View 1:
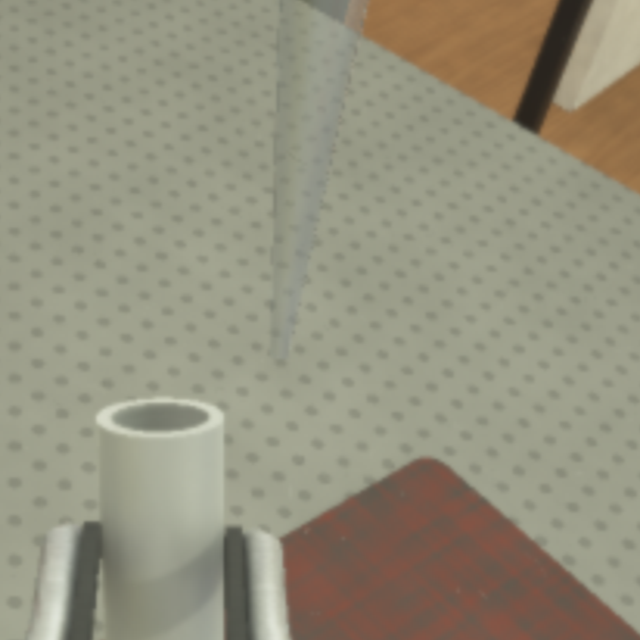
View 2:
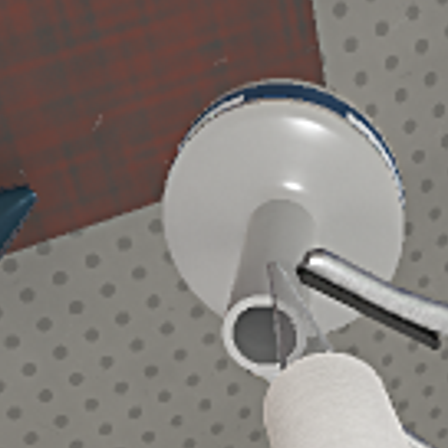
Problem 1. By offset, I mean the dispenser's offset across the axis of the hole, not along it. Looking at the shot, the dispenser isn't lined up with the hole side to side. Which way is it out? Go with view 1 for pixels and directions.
Right
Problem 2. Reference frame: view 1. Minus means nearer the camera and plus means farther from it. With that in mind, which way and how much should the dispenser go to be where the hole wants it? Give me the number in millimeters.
-6.0 mm
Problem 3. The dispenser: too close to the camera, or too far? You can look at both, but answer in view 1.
Too far
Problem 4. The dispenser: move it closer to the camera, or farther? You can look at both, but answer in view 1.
Closer
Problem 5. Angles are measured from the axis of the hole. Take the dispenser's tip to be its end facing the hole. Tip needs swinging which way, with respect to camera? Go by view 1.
Toward the camera.
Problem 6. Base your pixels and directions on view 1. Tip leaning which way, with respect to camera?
Away from the camera.
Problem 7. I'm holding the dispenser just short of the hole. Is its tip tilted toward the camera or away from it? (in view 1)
Away from the camera.
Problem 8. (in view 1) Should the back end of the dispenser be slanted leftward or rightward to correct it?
It should be slanted leftward.
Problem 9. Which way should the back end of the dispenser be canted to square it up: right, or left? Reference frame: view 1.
It should be canted left.
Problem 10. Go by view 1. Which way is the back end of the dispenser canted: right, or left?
It's canted right.
